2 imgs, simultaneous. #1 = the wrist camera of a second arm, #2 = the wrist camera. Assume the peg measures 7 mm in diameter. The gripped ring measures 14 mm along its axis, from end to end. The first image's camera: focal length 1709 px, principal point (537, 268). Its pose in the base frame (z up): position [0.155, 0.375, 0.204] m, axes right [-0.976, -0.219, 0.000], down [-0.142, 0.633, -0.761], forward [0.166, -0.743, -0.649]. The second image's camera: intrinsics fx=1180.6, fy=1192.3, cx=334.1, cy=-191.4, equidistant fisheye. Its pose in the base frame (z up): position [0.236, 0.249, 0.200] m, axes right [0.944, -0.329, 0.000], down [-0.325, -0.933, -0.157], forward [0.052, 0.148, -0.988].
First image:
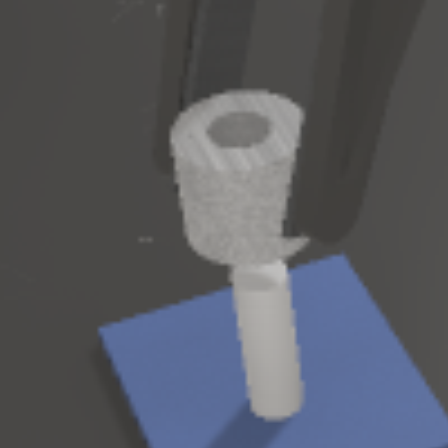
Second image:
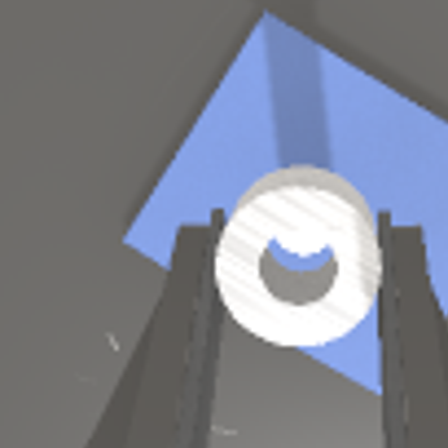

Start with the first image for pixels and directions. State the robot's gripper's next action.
It's lined up and straight, so slide it straight on.
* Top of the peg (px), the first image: (259, 273)
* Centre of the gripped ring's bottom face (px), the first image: (252, 226)
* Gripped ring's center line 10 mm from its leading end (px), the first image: (243, 160)
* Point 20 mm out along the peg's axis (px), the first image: (241, 143)
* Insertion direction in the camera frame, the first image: [0.00, 0.76, 0.65]
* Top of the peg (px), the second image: (304, 224)
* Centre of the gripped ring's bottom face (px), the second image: (302, 238)
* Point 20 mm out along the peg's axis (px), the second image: (298, 263)
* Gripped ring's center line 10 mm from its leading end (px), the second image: (299, 258)
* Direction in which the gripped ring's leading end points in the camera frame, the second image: [0.00, 0.16, 0.99]
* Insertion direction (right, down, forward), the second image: [0.00, 0.16, 0.99]
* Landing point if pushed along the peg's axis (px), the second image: (304, 224)
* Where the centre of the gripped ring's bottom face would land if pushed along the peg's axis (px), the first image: (259, 273)

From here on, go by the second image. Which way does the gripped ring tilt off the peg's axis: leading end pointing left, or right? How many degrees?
0°
